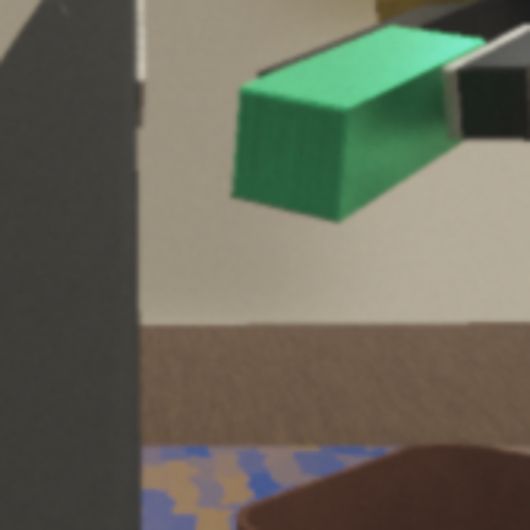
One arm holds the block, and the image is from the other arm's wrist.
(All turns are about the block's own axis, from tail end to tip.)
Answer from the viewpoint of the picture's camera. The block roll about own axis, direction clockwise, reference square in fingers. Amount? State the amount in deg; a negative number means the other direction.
11
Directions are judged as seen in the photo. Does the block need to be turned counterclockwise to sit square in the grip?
Yes
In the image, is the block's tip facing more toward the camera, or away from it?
Toward
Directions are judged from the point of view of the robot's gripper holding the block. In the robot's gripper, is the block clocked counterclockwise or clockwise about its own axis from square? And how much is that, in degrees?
11° counterclockwise
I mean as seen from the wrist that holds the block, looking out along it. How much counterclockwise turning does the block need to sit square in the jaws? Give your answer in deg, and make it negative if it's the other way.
-11
